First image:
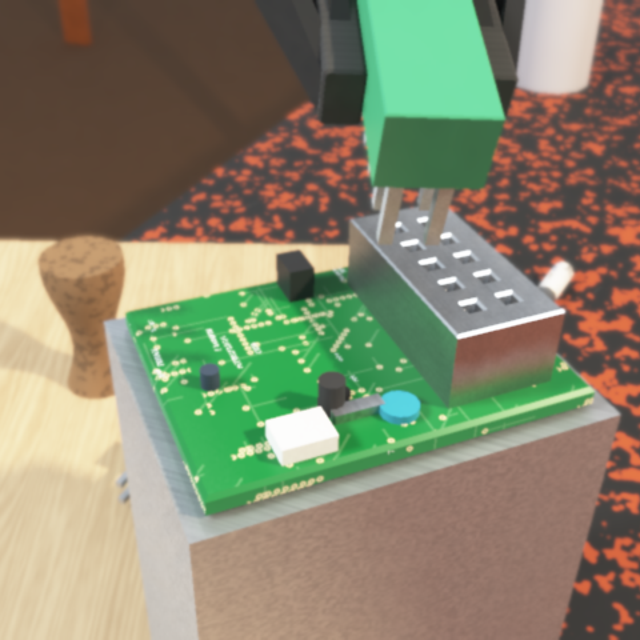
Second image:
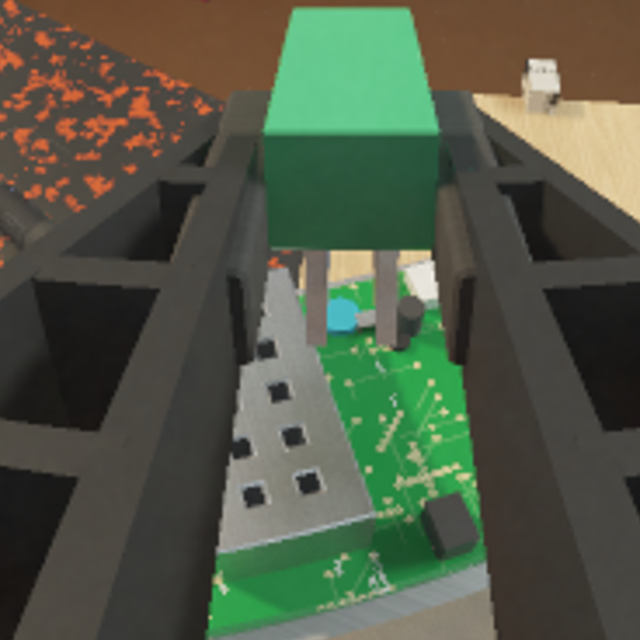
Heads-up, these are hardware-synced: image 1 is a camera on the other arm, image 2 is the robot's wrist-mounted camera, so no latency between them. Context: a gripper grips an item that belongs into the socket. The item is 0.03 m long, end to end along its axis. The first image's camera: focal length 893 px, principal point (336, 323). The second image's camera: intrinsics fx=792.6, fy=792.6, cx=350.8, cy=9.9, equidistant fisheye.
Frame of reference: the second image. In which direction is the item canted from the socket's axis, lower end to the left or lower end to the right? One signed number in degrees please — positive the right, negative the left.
1

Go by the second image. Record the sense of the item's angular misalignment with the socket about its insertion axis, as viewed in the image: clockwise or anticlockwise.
clockwise

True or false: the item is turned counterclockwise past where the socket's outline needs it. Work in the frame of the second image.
False

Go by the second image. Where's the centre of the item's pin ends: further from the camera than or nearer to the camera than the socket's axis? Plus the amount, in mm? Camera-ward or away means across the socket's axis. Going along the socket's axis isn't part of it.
7.9 mm further

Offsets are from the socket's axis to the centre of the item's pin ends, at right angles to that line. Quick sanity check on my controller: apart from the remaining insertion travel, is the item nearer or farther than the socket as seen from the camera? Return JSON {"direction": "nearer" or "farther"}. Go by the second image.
{"direction": "farther"}

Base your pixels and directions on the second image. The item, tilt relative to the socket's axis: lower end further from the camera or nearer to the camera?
nearer

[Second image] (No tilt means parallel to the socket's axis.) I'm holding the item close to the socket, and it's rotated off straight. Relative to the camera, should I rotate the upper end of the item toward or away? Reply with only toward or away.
toward
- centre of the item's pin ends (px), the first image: (397, 173)
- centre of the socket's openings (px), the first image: (449, 260)
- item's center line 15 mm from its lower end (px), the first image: (410, 106)
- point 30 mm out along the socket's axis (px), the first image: (465, 120)
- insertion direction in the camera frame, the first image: [-0.03, 0.82, 0.57]
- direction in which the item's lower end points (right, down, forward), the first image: [-0.10, 0.60, 0.79]
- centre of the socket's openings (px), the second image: (253, 396)
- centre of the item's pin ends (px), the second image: (351, 264)
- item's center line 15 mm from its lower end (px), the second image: (351, 167)
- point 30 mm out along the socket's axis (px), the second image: (241, 284)
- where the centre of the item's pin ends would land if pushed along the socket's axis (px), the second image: (344, 353)
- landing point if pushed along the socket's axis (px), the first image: (388, 285)
